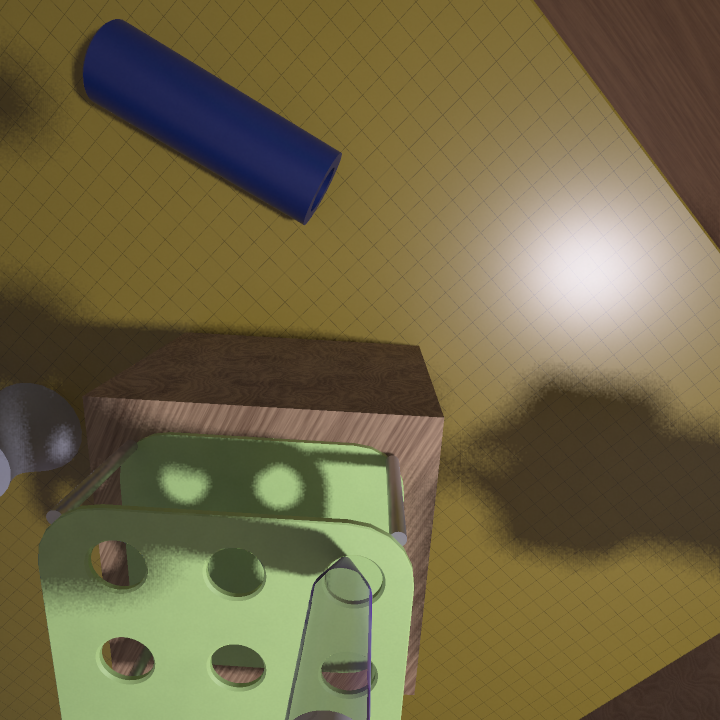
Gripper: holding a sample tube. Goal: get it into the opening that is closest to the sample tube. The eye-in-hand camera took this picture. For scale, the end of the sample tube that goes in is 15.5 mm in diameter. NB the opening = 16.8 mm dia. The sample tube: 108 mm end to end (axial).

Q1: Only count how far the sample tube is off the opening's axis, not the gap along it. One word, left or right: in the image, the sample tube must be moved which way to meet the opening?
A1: right

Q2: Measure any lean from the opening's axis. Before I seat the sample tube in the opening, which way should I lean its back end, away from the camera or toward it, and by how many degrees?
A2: Away from the camera, by 5 degrees.

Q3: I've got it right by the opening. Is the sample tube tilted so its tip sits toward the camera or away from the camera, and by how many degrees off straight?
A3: Tip away from the camera, 5°

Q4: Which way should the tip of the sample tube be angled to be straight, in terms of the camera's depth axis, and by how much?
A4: Toward the camera, 5°

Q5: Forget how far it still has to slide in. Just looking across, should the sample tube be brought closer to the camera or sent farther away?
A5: farther away

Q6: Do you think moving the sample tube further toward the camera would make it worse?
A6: Yes

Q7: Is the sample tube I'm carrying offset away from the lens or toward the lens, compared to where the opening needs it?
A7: It's offset toward the lens.
